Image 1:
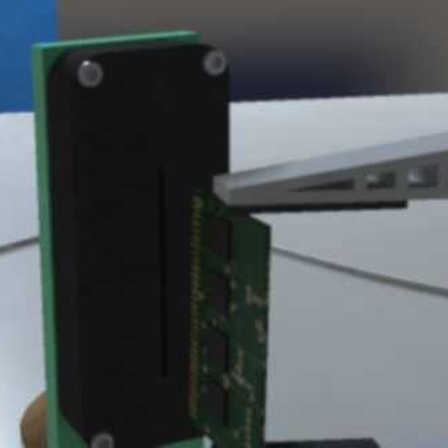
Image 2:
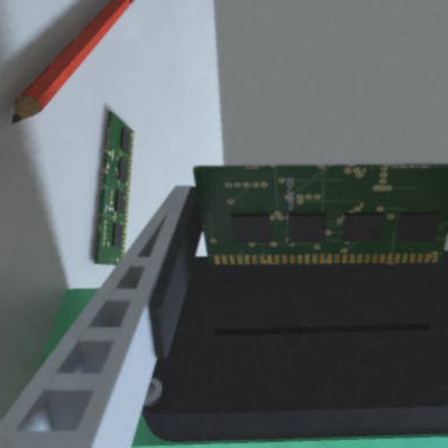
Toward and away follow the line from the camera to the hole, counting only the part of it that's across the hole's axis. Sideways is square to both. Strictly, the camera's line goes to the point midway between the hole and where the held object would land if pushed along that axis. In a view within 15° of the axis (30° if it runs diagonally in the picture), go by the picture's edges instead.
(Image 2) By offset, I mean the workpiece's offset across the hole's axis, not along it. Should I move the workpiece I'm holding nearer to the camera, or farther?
I should move it nearer.
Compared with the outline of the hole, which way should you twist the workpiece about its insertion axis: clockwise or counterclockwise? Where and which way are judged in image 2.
Twist it counterclockwise.
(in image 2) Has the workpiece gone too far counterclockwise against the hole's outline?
No
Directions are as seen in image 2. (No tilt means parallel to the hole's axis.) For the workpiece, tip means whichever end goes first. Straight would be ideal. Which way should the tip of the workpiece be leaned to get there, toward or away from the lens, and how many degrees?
Away from the lens, 3°
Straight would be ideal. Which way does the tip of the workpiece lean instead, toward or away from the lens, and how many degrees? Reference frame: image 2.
Toward the lens, 3°
